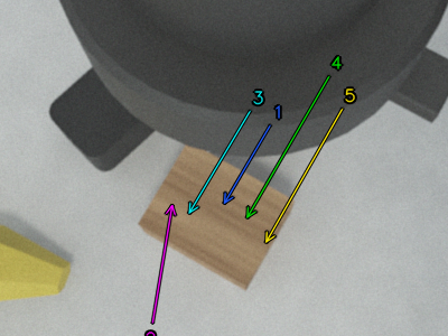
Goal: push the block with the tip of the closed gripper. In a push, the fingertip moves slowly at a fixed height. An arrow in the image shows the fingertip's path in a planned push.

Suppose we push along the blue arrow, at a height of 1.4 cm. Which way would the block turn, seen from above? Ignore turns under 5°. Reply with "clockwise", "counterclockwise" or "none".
none
